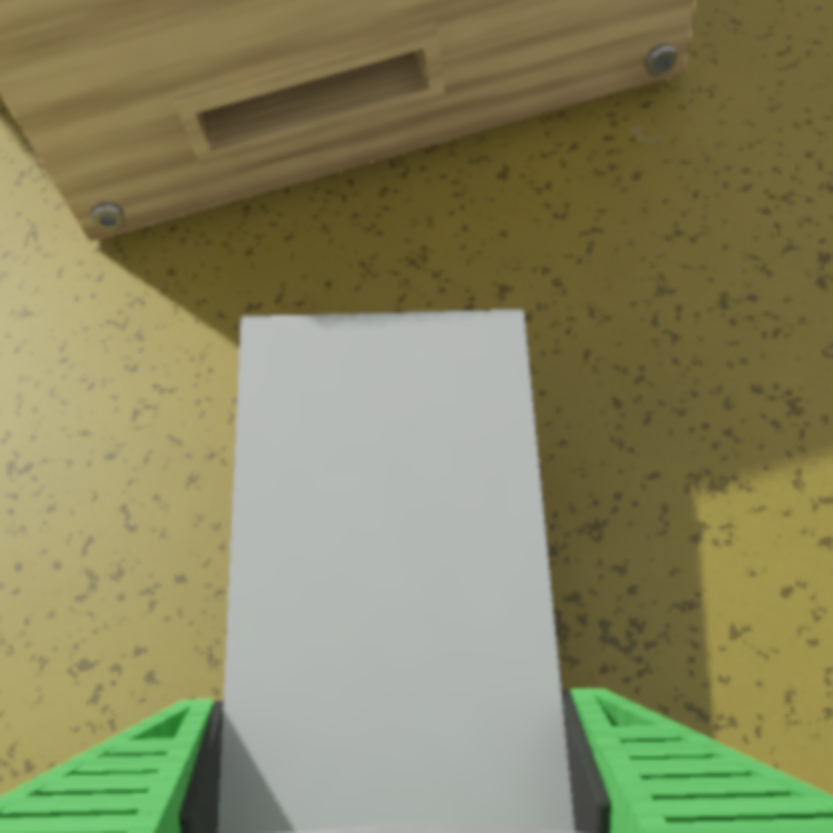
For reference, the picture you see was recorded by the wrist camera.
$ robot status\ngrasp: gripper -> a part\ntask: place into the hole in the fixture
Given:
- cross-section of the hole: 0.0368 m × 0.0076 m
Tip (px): (382, 327)
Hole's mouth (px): (314, 100)
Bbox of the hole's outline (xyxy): [195, 48, 429, 151]
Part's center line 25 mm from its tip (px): (387, 503)
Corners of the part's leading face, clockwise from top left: (241, 316), (522, 309), (516, 338), (249, 344)
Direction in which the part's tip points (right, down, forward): [-0.03, -0.91, 0.41]
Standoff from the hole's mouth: 0.048 m
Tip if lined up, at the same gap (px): (383, 332)
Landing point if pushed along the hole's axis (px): (313, 95)
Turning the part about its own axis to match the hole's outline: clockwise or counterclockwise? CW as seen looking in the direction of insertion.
Counterclockwise
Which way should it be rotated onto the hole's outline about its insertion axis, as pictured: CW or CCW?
CCW
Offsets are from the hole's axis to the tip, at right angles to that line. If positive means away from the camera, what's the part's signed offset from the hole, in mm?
-1 mm
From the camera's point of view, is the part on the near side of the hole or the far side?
The near side.
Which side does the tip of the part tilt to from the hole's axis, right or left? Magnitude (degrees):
13° right
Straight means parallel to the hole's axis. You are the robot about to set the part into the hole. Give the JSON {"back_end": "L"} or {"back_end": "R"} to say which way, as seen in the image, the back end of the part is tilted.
{"back_end": "L"}
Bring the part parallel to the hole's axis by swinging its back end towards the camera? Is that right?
Yes
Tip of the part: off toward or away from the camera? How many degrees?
Toward, 5°
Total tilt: 14°
